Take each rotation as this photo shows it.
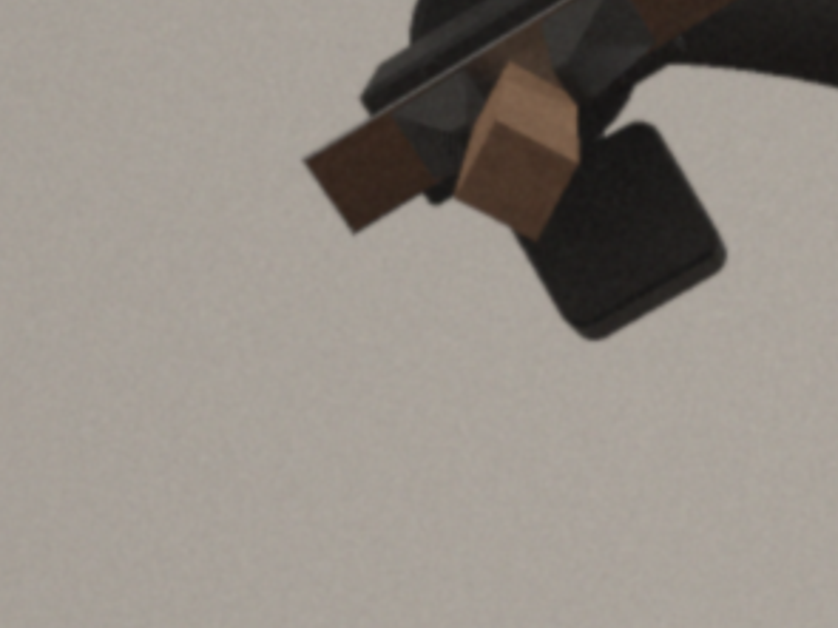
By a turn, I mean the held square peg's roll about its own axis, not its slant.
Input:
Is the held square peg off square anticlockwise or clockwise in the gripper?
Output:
Anticlockwise
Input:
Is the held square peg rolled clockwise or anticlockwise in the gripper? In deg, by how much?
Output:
30° anticlockwise
